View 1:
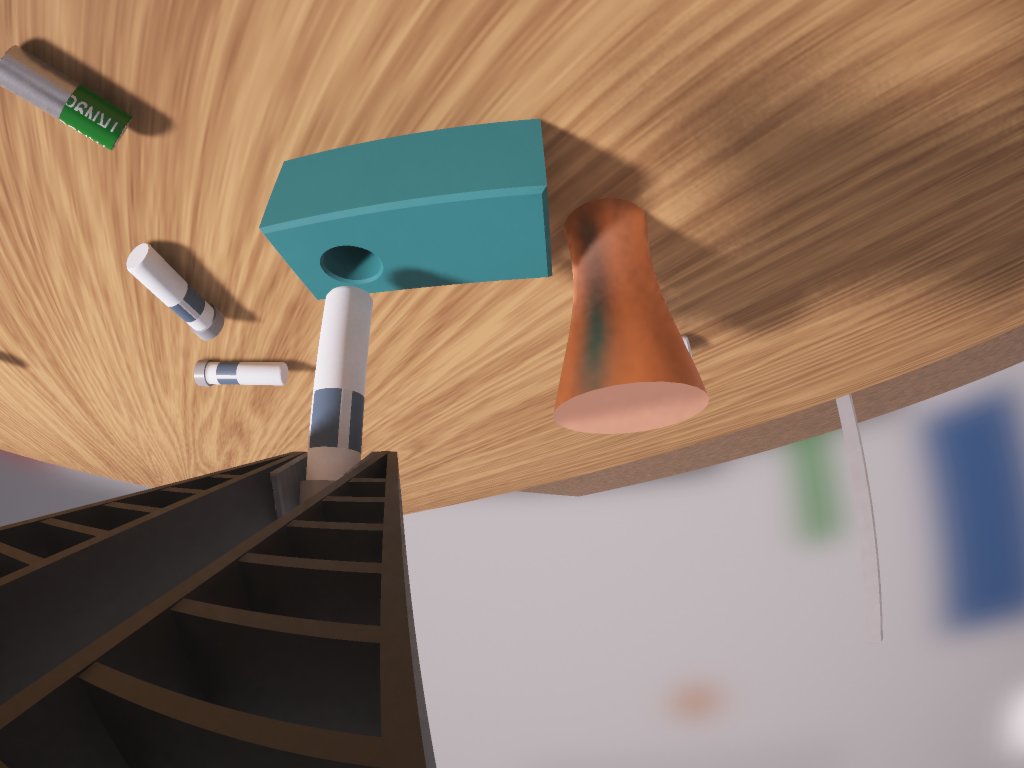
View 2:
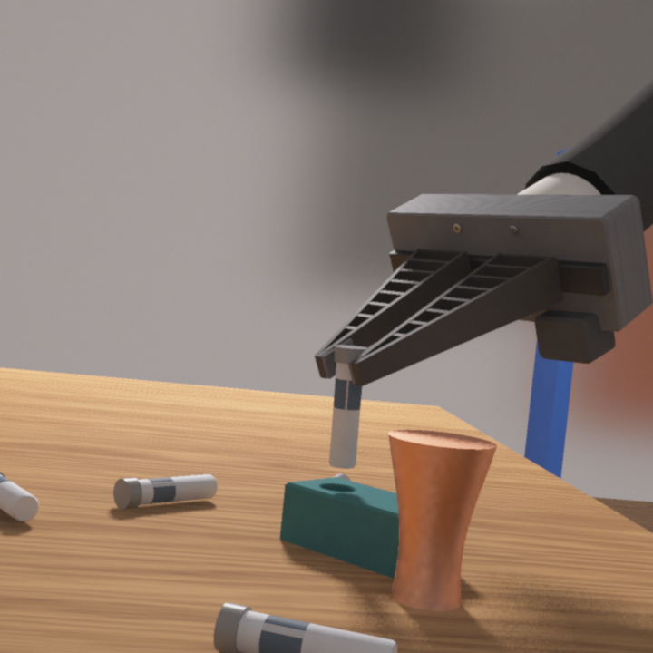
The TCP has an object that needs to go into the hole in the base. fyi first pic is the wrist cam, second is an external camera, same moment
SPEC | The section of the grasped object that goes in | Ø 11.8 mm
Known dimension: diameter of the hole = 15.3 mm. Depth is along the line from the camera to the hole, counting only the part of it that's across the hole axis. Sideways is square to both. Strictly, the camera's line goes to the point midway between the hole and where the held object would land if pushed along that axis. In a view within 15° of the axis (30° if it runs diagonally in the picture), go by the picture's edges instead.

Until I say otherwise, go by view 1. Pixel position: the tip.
(350, 297)

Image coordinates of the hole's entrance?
(351, 265)

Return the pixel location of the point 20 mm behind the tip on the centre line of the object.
(340, 373)

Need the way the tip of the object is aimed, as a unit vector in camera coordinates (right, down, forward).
[-0.03, -0.94, 0.34]

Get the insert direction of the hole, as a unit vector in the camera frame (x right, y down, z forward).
[-0.02, -0.93, 0.38]

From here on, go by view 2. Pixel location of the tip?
(342, 465)

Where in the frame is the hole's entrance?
(337, 487)

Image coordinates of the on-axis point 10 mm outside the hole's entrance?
(340, 465)

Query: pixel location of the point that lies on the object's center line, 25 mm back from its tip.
(346, 409)

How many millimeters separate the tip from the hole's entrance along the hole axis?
9.8 mm

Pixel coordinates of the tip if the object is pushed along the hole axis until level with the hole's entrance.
(339, 488)

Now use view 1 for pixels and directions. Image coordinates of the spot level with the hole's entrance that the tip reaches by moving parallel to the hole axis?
(355, 265)

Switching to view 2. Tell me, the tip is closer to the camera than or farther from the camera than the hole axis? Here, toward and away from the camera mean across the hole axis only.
closer

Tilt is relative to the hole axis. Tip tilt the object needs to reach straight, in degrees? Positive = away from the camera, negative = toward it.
-2.1°

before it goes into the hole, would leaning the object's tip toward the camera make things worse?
no
